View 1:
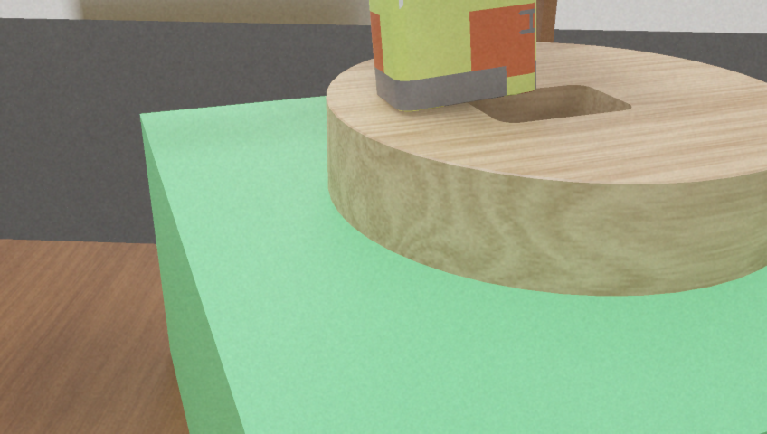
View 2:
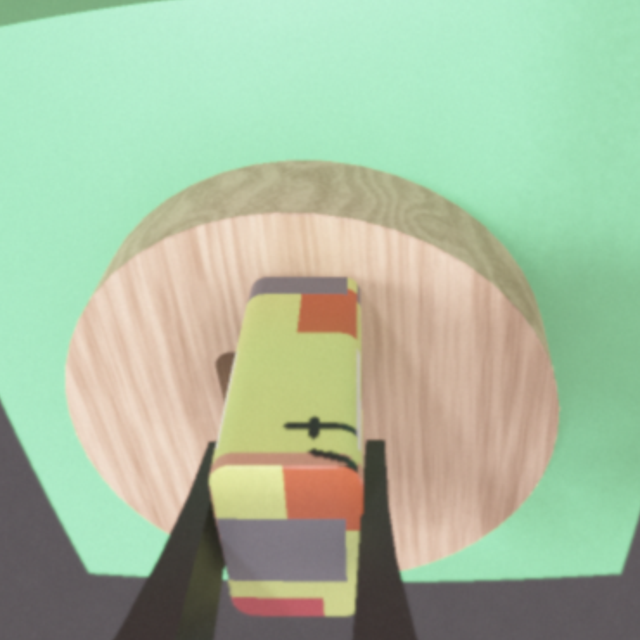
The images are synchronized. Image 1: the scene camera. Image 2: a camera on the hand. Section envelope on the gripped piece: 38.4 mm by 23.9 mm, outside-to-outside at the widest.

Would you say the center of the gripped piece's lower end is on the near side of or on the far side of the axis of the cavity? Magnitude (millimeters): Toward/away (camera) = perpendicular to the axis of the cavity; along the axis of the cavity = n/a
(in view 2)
23.6 mm to the near side
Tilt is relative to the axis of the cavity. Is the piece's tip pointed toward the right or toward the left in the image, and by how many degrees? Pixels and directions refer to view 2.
Toward the left, 2°
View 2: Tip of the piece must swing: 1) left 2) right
2
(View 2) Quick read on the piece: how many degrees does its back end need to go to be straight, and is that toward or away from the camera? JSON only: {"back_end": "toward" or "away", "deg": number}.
{"back_end": "away", "deg": 5}
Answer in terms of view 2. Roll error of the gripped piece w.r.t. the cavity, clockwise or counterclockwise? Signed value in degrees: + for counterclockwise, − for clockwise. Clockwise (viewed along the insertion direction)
-4
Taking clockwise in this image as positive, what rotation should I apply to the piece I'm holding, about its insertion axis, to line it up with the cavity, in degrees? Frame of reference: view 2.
-4°
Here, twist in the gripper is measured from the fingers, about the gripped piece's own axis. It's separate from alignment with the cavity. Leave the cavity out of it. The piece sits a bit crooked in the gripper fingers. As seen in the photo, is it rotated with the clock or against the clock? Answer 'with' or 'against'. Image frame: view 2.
with
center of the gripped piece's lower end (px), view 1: (455, 91)
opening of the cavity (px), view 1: (546, 102)
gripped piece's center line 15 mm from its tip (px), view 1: (452, 34)
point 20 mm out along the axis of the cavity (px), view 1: (554, 25)
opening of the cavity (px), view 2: (276, 413)
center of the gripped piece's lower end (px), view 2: (307, 350)
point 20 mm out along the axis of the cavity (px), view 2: (265, 473)
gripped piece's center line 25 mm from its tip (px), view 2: (301, 421)
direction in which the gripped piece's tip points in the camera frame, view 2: [-0.06, -0.58, 0.81]
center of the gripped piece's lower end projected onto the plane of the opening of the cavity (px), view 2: (308, 344)
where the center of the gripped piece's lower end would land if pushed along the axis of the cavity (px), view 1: (454, 99)
